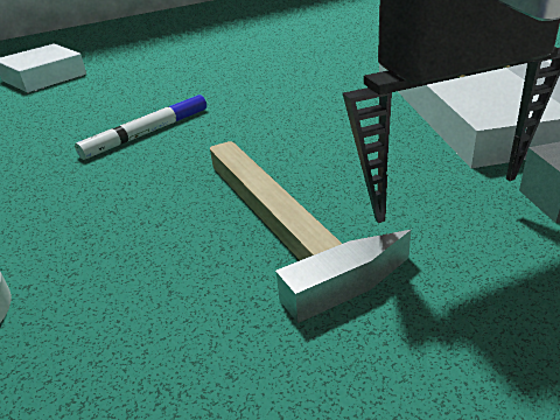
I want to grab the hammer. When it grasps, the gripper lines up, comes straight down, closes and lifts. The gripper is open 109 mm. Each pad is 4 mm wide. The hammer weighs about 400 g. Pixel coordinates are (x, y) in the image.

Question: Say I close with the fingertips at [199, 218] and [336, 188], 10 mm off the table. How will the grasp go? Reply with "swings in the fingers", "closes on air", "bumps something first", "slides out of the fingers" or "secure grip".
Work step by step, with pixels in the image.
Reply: Way in: clear.
The fingers overlap it by 8 mm from their tips.
Width at the pads: 22 mm
Once gripped, the pads press on it about 10° from head-on.
Weight: about 400 g
Center of mass: [330, 264], 90 mm horizontally from the middle of where it's gripped
That's more twist than the pads can resist.
Answer: swings in the fingers
